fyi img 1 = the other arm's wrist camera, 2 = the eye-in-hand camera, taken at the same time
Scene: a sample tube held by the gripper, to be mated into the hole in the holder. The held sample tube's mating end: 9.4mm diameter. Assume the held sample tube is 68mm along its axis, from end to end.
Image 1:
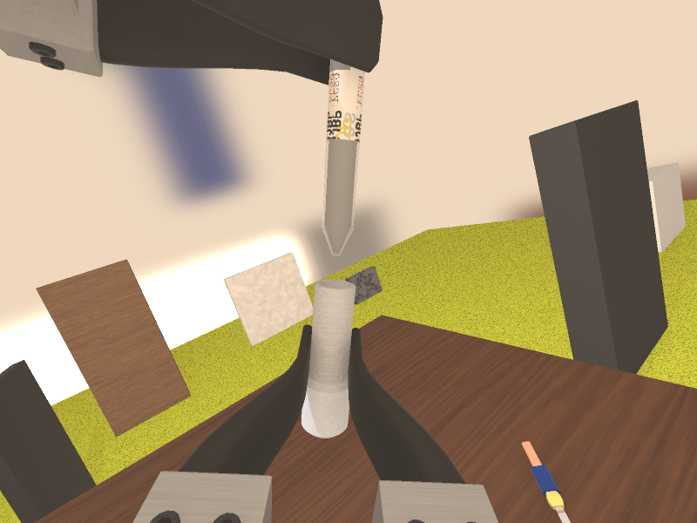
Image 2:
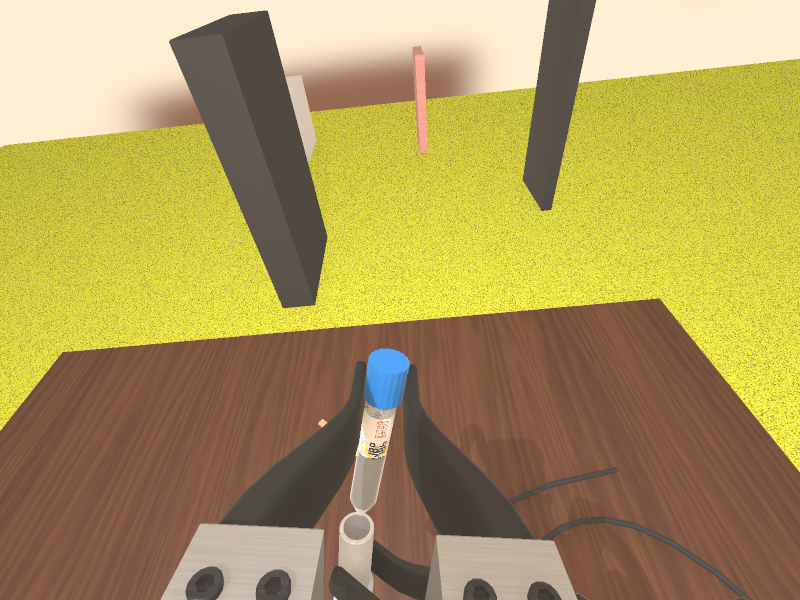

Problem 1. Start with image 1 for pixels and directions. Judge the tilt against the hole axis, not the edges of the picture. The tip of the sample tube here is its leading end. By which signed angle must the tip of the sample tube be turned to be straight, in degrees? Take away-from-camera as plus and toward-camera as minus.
-6°
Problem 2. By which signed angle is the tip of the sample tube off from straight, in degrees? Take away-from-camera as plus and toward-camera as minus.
+6°
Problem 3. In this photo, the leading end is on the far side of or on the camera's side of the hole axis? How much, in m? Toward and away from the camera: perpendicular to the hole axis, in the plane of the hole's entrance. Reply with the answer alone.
Camera's side, 0.0016 m
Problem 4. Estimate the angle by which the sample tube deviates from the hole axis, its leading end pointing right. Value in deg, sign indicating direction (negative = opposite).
1
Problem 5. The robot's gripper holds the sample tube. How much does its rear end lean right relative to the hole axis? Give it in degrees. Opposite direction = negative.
-1
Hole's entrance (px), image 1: [335, 284]
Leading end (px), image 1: [336, 255]
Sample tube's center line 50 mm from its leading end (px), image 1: [347, 74]
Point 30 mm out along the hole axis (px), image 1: [343, 187]
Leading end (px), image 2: [360, 512]
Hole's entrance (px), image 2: [356, 526]
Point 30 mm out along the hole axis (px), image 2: [360, 466]
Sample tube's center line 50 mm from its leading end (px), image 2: [380, 407]
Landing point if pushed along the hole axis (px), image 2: [359, 530]
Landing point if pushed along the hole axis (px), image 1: [333, 285]
